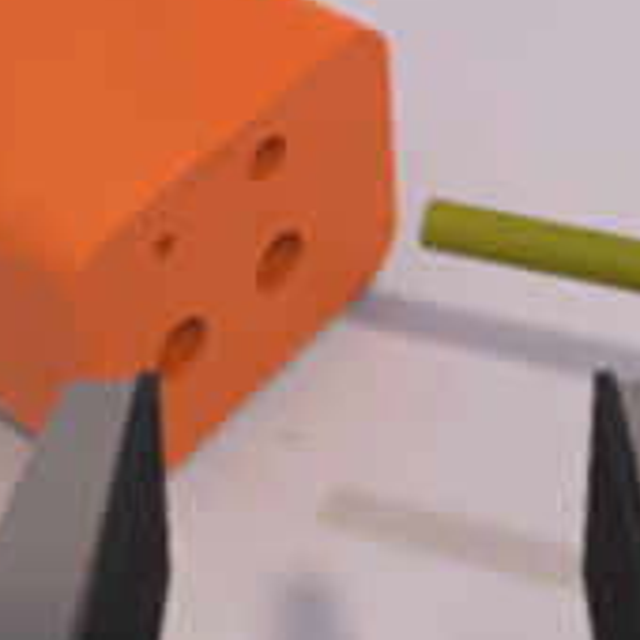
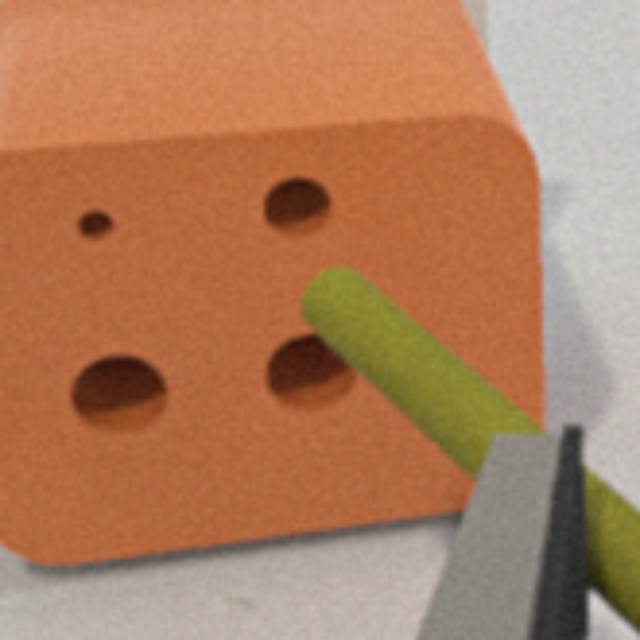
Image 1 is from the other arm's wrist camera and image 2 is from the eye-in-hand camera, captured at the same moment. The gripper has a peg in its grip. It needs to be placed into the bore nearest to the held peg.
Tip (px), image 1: (427, 222)
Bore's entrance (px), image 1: (268, 159)
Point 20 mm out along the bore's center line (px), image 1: (382, 222)
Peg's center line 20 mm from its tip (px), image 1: (578, 253)
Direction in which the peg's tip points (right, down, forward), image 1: [-0.94, -0.18, 0.27]
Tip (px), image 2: (333, 299)
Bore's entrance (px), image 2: (297, 207)
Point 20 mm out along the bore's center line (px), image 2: (311, 292)
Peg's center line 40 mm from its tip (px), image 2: (555, 497)
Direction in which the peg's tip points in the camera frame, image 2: [-0.59, -0.35, 0.73]
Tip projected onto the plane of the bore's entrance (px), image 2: (313, 188)
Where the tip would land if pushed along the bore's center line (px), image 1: (275, 140)
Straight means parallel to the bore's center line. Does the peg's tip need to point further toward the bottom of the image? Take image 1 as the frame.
No
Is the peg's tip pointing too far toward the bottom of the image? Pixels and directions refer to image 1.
Yes
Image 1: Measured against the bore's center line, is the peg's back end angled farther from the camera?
Yes
